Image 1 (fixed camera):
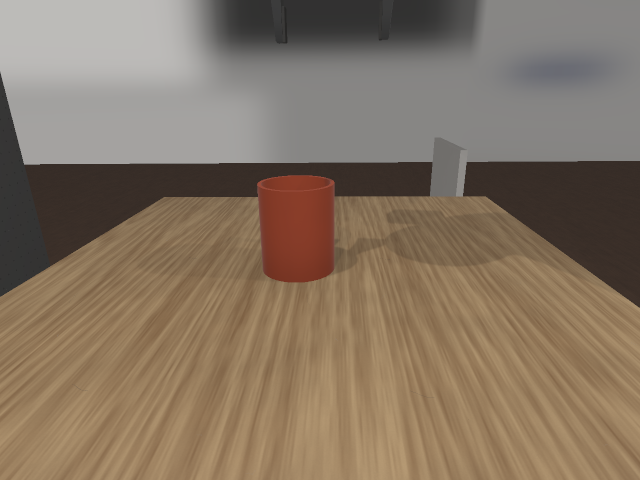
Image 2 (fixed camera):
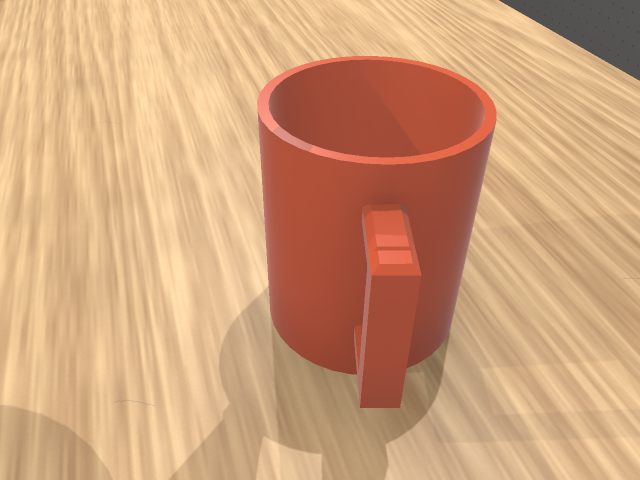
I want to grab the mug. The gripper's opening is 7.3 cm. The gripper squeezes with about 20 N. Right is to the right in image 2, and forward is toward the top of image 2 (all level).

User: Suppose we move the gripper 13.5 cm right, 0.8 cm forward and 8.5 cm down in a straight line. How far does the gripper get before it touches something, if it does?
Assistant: All the way
